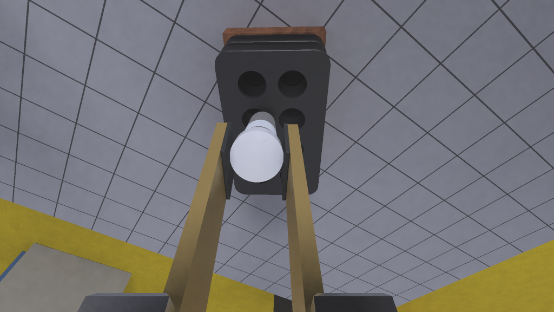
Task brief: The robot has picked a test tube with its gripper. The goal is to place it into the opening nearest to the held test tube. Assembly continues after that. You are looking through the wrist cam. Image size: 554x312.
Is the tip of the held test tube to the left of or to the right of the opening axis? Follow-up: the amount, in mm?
Right, 5 mm
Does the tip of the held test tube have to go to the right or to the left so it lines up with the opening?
Left
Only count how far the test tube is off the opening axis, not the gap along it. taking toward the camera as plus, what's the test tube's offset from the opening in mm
+1 mm
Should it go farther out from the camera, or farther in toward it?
Farther out from the camera, 1 mm.
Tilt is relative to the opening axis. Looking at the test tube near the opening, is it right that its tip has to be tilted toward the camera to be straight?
Yes
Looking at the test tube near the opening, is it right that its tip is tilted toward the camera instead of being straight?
No
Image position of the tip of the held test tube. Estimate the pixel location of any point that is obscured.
(262, 124)
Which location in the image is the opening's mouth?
(255, 120)
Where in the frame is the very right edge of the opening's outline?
(267, 122)
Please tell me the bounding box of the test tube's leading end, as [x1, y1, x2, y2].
[250, 112, 273, 135]
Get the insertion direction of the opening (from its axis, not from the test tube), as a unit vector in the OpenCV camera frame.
[0.03, -0.61, 0.79]
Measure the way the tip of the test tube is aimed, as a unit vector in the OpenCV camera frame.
[-0.03, -0.28, 0.96]
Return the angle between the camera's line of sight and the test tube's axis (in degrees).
9°
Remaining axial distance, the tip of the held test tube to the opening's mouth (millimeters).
6 mm
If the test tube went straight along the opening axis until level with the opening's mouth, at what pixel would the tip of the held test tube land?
(263, 120)
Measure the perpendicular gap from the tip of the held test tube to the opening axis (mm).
5 mm
